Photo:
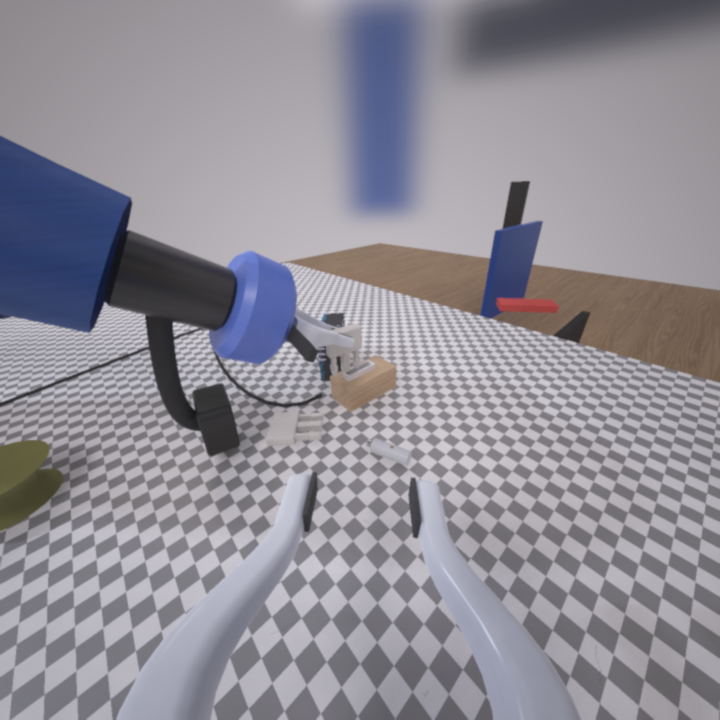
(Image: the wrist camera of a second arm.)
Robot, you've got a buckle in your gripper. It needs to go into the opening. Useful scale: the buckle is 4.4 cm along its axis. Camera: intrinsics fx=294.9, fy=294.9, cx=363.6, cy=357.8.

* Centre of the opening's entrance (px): (358, 368)
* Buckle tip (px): (345, 370)
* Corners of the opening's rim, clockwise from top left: (344, 372), (368, 361), (372, 363), (348, 375)
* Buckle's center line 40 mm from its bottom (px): (343, 333)
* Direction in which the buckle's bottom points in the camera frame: [0.01, 0.84, 0.54]
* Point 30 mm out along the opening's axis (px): (357, 340)
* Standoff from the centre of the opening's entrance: 0.8 mm
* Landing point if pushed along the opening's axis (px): (345, 371)
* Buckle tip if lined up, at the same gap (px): (358, 367)
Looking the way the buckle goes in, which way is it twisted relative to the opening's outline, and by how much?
Clockwise, 8°
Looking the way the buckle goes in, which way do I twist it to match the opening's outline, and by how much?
Counterclockwise, 8°
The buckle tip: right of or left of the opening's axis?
Left
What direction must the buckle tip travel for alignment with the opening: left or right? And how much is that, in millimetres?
Right, 12.7 mm
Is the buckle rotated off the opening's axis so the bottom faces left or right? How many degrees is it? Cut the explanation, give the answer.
Left, 1°
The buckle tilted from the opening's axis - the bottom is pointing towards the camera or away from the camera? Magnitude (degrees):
Away, 3°
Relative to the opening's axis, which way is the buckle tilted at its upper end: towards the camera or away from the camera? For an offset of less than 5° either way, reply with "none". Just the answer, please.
none
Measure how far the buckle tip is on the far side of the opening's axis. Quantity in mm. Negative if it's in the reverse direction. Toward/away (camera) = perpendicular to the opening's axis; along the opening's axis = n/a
-4.0
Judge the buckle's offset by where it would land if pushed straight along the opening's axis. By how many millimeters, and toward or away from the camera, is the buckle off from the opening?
4.0 mm toward the camera.
